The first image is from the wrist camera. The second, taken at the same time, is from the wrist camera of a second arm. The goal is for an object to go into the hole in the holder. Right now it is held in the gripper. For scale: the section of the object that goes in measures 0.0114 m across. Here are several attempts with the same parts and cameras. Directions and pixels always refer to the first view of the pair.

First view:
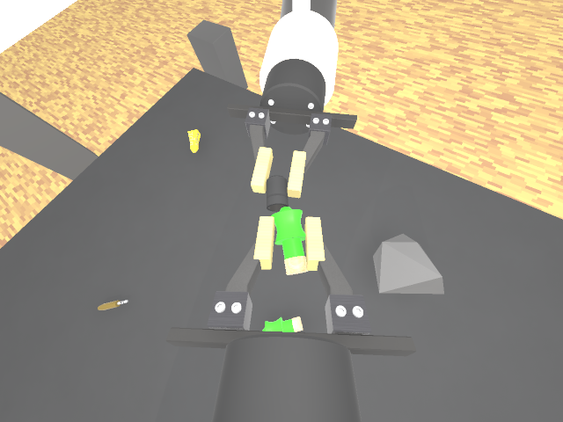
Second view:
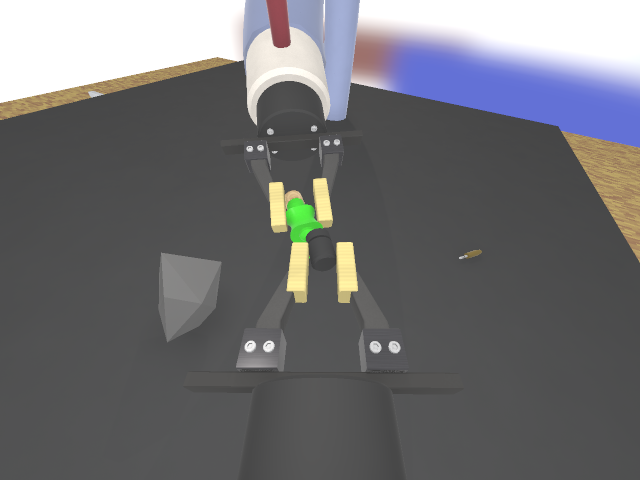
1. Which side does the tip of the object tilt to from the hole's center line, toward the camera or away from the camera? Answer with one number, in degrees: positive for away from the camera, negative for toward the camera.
+0.2
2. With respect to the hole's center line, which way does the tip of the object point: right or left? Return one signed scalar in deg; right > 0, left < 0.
-7.2
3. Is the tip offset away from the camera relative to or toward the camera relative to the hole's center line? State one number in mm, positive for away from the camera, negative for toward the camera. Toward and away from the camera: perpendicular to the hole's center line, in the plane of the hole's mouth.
+0.5
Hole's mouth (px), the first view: (277, 207)
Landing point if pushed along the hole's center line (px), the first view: (285, 207)
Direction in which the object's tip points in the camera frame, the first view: [-0.17, -0.92, 0.35]

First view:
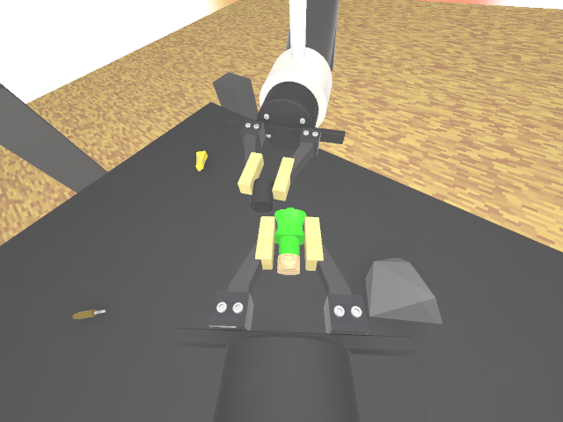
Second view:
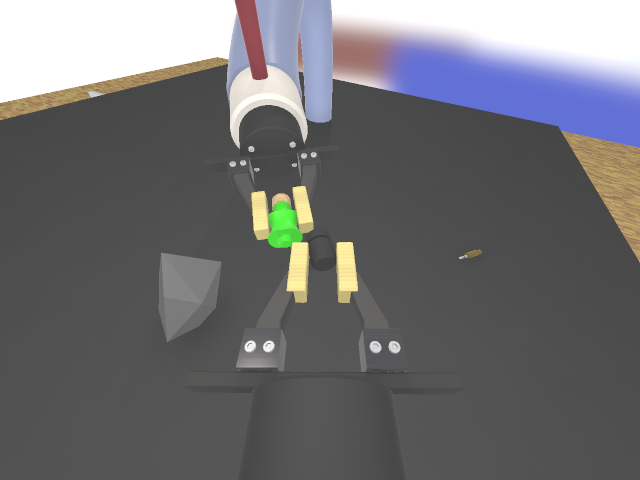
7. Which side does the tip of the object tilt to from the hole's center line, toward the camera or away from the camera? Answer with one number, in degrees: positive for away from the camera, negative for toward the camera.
+1.2
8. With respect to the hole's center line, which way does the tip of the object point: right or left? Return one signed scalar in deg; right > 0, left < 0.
+1.1
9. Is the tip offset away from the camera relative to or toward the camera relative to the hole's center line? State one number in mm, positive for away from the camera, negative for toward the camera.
+0.7
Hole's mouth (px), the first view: (261, 207)
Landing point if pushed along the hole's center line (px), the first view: (290, 209)
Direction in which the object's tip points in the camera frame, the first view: [0.05, -0.85, 0.53]

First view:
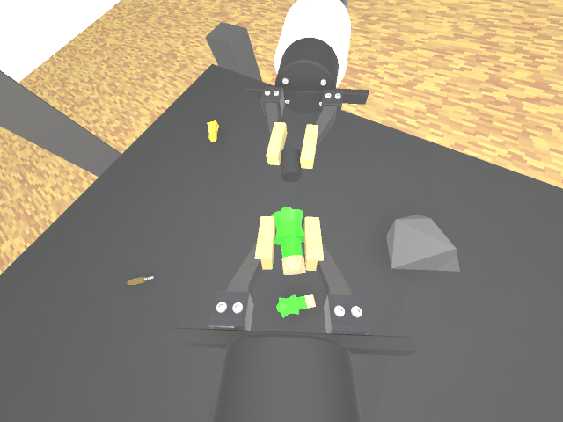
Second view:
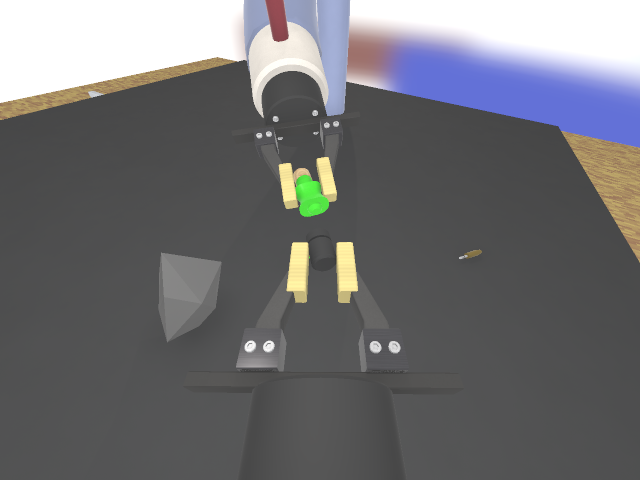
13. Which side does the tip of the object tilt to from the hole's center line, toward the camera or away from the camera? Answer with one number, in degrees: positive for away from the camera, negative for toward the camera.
+5.3
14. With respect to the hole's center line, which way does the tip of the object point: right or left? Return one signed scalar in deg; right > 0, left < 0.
-5.3
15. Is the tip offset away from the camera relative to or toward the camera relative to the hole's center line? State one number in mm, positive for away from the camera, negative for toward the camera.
+0.9
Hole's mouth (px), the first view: (291, 177)
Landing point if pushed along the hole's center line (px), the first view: (285, 177)
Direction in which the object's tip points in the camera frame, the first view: [-0.10, -0.89, 0.44]

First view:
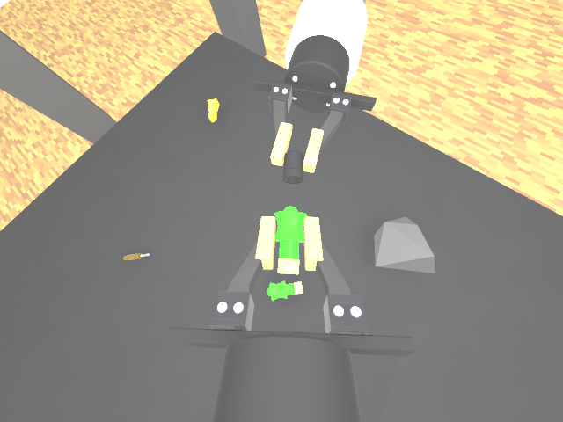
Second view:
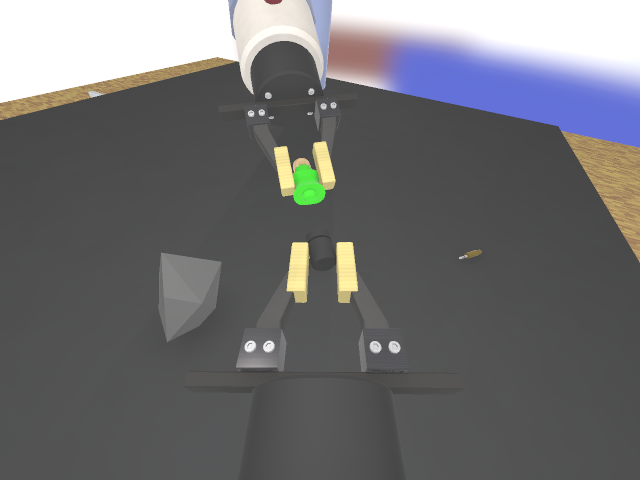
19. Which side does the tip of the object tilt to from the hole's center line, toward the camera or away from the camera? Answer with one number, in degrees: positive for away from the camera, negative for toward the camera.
0.0
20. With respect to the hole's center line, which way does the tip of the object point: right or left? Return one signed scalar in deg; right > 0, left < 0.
0.0
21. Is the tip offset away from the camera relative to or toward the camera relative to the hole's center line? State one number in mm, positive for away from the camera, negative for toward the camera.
-11.7
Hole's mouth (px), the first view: (292, 180)
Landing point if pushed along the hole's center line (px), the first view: (292, 174)
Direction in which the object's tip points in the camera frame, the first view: [0.05, -0.97, 0.25]

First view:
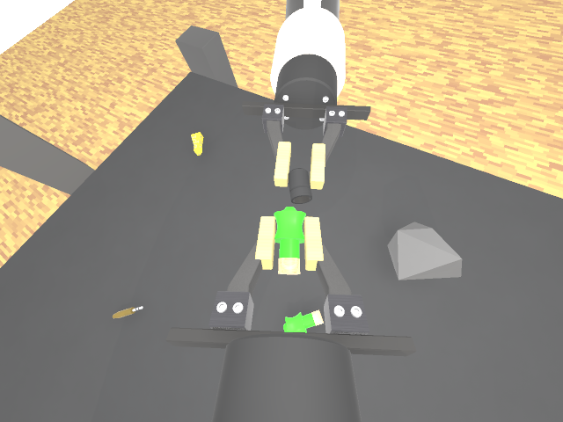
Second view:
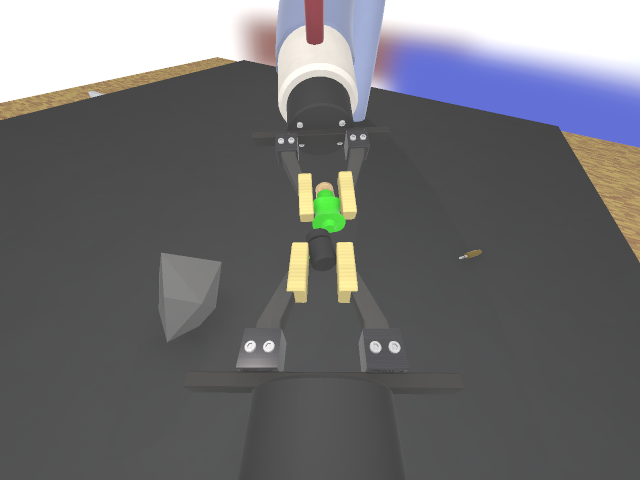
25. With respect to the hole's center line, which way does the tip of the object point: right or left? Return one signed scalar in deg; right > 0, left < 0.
+7.5
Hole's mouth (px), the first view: (301, 199)
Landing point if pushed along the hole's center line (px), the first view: (289, 201)
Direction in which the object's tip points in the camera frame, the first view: [0.03, -0.94, 0.35]
